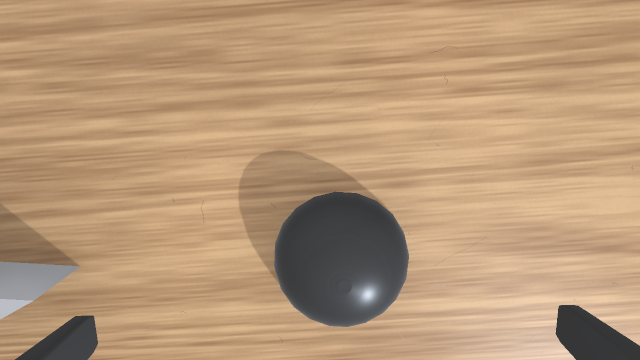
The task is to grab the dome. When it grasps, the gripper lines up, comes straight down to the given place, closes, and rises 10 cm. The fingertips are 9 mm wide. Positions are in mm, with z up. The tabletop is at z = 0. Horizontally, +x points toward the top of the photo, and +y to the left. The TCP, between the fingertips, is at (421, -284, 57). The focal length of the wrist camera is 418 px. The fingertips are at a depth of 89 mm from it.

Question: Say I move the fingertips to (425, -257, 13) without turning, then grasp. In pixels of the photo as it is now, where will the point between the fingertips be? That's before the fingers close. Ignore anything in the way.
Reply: (237, 236)

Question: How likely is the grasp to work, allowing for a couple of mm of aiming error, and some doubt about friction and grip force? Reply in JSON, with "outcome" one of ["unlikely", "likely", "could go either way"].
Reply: {"outcome": "unlikely"}
